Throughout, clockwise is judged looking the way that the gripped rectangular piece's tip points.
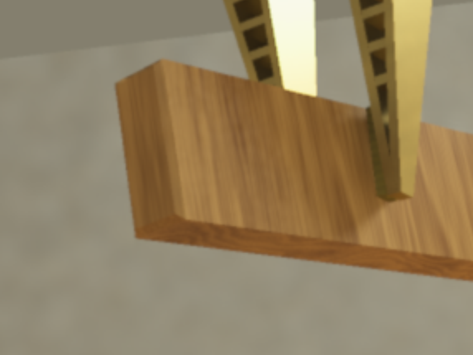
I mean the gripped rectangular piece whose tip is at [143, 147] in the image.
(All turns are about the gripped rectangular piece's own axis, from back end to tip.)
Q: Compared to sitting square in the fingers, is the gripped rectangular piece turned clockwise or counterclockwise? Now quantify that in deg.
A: Clockwise, 2 degrees
